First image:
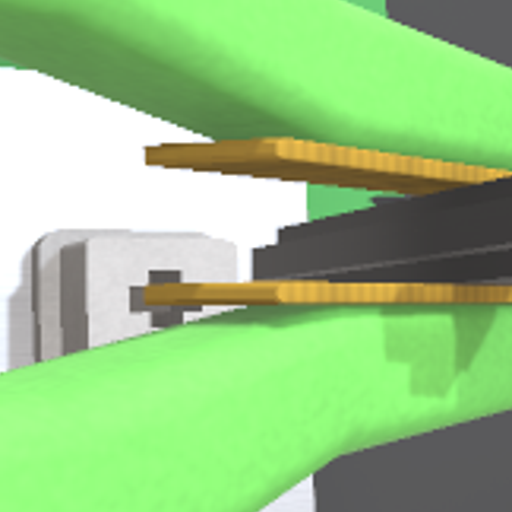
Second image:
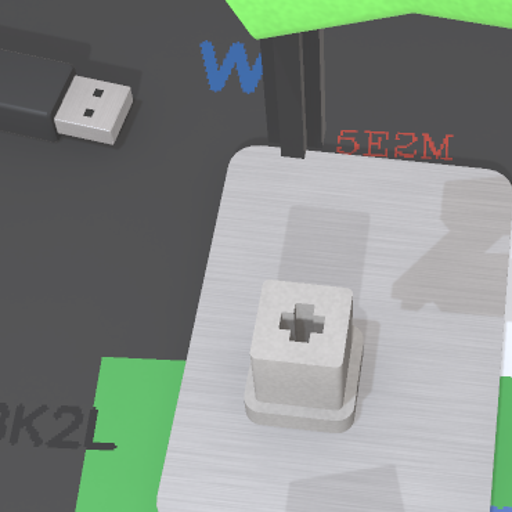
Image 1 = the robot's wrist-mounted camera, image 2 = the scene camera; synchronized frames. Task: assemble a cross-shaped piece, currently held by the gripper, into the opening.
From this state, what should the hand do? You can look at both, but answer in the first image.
Move the cross-shaped piece 1 mm right and 2 mm down in the image. Then slide it straight in.

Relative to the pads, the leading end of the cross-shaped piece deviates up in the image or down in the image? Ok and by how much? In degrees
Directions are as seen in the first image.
Down, 1°
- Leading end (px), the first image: (294, 265)
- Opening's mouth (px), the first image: (166, 298)
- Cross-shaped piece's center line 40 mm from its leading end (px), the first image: (469, 237)
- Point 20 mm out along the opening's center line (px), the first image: (211, 295)
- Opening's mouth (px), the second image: (302, 322)
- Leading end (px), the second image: (297, 136)
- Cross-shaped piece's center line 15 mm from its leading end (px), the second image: (293, 60)
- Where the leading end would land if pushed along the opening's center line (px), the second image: (307, 334)
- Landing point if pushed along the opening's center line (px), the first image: (154, 281)
